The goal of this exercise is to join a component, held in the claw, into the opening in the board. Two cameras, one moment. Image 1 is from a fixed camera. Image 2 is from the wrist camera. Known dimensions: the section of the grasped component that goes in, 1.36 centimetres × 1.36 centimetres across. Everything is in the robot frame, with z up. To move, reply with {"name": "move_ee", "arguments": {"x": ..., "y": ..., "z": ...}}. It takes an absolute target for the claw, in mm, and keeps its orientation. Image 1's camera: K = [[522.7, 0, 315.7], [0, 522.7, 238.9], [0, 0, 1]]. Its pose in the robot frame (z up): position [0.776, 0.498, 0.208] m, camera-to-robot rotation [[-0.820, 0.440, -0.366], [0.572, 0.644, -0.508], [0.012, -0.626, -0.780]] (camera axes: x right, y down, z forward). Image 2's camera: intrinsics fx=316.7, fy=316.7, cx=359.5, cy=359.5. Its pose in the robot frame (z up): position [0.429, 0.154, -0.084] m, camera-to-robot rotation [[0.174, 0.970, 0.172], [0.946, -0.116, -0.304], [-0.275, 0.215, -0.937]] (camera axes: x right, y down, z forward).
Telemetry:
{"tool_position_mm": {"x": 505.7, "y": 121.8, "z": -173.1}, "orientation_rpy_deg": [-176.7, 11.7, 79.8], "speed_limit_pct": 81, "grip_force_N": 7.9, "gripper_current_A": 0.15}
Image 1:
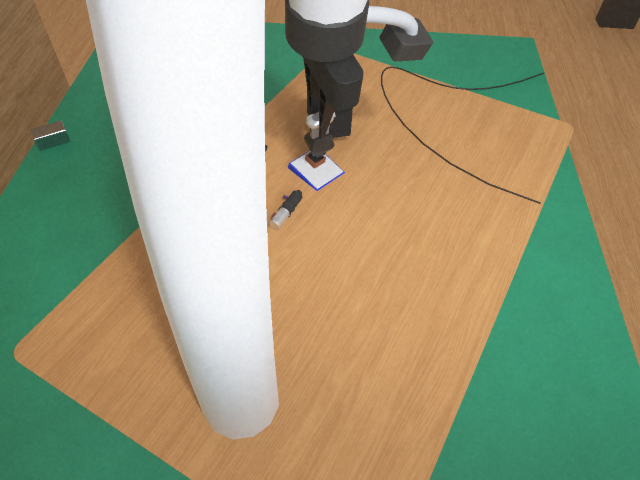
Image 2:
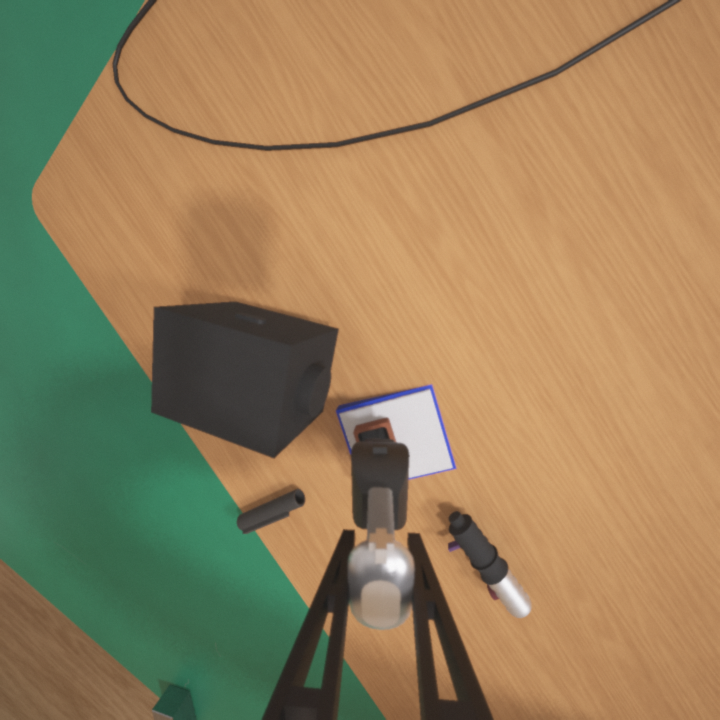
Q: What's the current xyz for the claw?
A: {"x": 505.7, "y": 121.8, "z": -173.1}
